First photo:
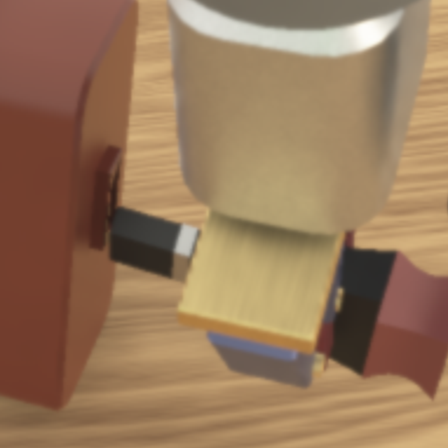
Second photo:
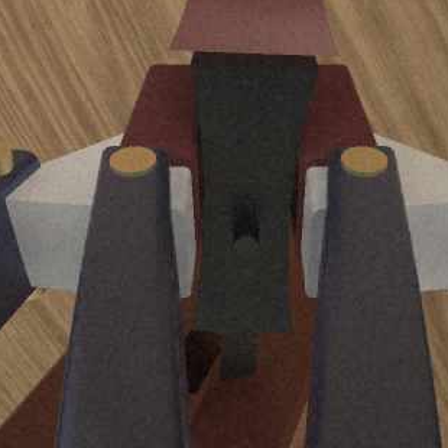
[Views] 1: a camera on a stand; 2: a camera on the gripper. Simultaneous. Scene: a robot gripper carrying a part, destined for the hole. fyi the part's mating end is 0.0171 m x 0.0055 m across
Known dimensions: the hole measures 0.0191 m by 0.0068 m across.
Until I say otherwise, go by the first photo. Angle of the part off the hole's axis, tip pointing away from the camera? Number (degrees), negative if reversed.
-2
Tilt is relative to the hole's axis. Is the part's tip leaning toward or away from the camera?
It's leaning toward the camera.
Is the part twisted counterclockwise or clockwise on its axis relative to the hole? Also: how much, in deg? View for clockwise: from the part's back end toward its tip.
Counterclockwise, 20°
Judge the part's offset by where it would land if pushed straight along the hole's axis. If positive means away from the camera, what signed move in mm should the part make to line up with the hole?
+2.3 mm
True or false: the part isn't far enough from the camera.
True
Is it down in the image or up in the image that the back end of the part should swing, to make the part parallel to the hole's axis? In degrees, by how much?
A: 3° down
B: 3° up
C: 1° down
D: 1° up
B
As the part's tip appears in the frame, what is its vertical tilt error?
Tip tilted up
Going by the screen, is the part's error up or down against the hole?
The error is down on the screen.
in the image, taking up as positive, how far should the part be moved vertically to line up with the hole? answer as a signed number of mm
+7.4 mm
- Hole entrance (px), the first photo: (113, 200)
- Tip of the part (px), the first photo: (112, 235)
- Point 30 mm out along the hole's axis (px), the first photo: (252, 233)
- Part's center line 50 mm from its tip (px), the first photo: (346, 305)
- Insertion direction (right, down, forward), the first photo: [-0.91, -0.22, 0.35]
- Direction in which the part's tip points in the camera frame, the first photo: [-0.91, -0.27, 0.31]
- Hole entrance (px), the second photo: (193, 360)
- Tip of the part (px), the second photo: (238, 347)
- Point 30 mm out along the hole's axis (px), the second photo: (183, 228)
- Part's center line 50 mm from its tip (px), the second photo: (250, 72)
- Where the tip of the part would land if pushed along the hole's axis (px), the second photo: (238, 354)
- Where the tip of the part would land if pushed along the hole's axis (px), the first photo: (103, 233)
